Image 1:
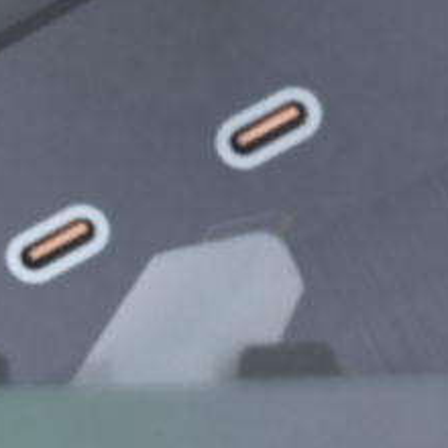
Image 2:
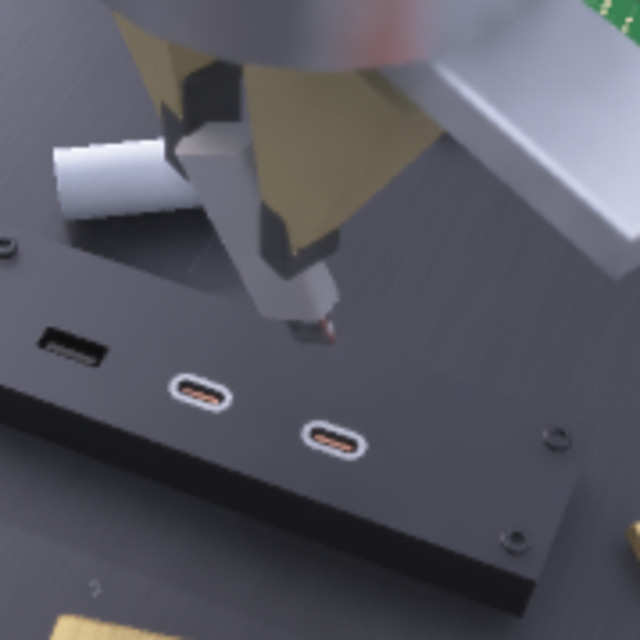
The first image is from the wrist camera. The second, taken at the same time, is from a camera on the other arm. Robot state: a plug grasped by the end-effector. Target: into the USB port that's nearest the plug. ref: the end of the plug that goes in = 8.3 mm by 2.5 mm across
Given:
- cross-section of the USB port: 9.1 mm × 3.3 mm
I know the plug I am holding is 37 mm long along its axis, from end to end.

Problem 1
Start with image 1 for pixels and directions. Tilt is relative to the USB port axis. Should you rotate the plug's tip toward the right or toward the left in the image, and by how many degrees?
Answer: Toward the left, 25°
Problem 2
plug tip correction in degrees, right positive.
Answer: -25
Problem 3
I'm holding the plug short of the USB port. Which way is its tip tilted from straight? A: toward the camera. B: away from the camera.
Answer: A
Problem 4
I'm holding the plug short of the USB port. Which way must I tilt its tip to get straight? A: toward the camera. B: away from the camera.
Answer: B
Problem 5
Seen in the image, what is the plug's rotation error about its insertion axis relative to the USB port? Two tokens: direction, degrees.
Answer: clockwise 5
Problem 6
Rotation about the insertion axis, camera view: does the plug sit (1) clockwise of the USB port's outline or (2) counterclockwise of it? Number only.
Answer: 1
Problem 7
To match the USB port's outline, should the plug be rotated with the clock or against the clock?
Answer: against
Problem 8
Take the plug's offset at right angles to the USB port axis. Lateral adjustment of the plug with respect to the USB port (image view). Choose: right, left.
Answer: Right
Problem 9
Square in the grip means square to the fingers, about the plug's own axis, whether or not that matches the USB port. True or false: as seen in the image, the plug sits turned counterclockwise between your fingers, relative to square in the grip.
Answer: True
